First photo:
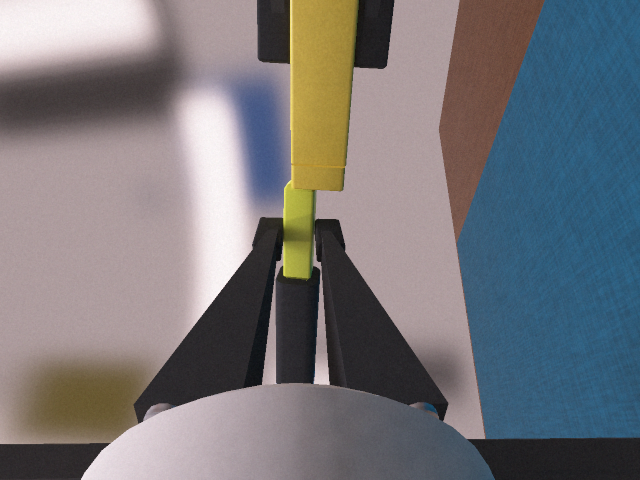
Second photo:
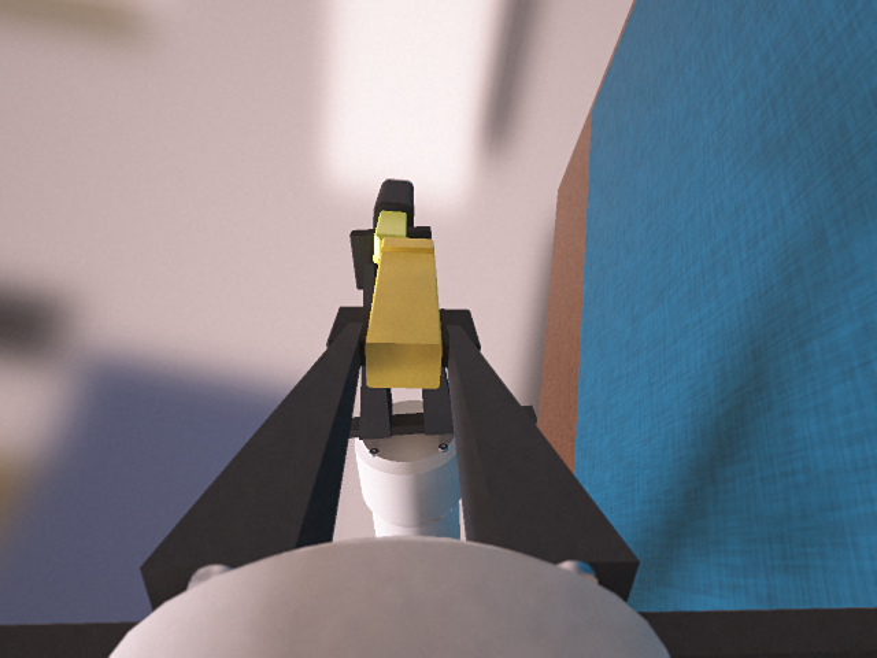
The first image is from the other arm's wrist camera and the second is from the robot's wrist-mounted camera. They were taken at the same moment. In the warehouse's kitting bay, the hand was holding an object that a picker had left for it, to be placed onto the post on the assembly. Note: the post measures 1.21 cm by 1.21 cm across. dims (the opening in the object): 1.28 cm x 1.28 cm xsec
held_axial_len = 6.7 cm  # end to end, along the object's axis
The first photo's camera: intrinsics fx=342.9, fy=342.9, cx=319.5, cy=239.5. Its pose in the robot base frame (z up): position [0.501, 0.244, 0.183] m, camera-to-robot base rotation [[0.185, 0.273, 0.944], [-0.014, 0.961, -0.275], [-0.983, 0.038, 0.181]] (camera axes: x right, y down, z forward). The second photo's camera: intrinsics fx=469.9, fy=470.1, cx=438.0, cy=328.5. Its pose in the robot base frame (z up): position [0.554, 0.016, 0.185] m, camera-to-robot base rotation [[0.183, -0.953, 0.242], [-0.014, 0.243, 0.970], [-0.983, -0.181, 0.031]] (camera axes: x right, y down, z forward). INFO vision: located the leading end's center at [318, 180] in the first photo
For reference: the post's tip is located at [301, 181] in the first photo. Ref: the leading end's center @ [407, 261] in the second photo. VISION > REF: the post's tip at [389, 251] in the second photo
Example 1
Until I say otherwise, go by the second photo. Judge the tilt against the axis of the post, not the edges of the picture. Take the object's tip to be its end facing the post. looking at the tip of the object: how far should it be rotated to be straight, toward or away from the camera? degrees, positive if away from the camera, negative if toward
+6.0°
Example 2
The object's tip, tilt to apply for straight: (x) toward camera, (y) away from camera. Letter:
y
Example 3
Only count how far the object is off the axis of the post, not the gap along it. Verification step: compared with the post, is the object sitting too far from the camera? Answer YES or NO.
YES
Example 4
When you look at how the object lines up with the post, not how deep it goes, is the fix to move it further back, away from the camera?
No
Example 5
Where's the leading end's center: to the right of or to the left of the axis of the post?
Right
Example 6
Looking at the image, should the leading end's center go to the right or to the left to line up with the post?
Left
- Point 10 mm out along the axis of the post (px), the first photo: [301, 156]
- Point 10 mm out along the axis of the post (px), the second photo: [388, 259]
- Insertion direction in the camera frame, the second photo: [-0.05, -0.45, 0.89]
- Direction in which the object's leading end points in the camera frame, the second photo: [-0.04, -0.54, 0.84]
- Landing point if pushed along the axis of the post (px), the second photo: [407, 259]
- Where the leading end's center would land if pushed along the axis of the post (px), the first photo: [318, 185]
